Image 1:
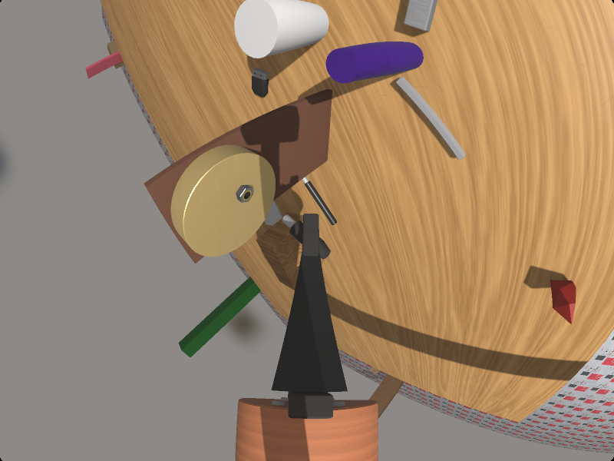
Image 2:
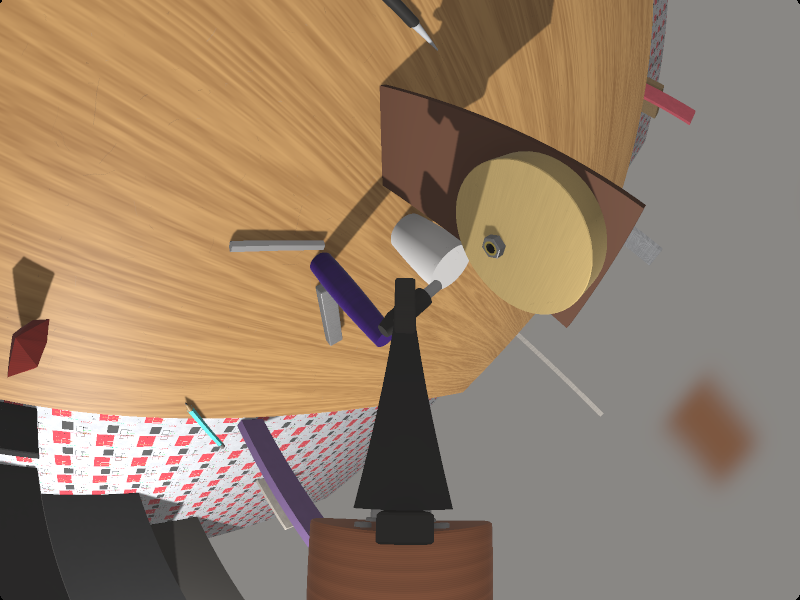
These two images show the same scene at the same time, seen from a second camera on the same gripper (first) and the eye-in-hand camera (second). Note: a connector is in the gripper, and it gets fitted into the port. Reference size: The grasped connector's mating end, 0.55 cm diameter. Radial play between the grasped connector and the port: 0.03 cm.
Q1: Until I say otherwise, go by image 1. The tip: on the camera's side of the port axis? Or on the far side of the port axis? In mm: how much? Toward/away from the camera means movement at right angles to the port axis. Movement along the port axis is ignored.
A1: 2.4 mm to the camera's side
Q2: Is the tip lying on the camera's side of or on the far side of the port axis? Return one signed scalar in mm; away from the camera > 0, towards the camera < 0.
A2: -2.4
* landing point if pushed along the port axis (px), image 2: x=488, y=252
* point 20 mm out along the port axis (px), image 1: x=265, y=208
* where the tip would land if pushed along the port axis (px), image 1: x=246, y=191
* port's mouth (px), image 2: x=490, y=248
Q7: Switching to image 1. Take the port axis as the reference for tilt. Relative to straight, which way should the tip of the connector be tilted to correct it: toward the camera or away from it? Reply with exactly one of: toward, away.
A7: toward
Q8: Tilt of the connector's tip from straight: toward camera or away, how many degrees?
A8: Away, 4.5°
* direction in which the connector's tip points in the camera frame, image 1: [-0.67, -0.58, 0.46]
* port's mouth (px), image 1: x=247, y=195
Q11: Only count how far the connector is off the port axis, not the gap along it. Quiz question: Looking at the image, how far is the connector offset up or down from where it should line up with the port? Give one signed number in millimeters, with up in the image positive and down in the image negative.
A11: +1.9 mm
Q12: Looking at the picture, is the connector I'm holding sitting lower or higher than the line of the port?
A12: higher
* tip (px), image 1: x=284, y=217
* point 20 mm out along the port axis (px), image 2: x=465, y=264
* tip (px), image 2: x=438, y=283
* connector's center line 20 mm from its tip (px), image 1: x=306, y=236
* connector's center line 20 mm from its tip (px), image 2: x=410, y=307
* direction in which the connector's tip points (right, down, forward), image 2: [0.70, -0.57, 0.43]
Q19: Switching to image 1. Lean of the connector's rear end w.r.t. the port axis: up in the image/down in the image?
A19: down
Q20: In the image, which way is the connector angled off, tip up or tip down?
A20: Tip up
